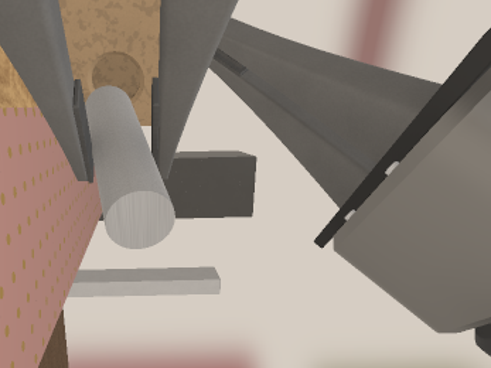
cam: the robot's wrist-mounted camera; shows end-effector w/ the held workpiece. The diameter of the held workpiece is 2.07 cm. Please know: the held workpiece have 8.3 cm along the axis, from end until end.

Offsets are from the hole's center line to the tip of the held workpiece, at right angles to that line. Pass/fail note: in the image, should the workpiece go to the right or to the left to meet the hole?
To the right
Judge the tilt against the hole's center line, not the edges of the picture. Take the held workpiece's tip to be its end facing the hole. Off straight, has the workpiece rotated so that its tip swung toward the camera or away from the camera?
Away from the camera
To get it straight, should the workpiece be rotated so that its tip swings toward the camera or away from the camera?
Toward the camera
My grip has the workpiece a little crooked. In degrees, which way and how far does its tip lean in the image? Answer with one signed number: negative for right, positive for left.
8°
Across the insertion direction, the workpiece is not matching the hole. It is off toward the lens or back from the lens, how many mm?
Back from the lens, 1.9 mm.
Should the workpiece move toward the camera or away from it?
toward
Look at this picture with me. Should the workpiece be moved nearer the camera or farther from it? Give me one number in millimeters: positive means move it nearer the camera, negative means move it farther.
+1.9 mm
